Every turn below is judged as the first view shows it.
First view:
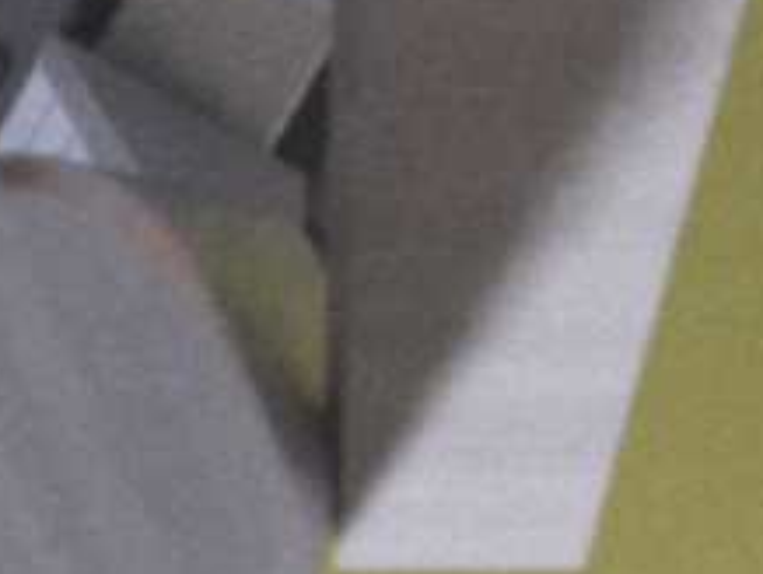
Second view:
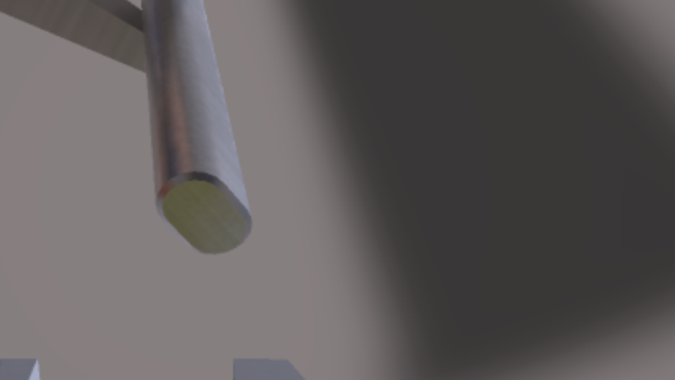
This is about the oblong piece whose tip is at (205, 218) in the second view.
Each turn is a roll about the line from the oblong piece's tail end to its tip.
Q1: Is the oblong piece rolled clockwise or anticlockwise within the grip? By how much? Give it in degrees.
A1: 24.5 deg anticlockwise
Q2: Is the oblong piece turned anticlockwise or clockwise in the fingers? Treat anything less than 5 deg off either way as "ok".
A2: Anticlockwise
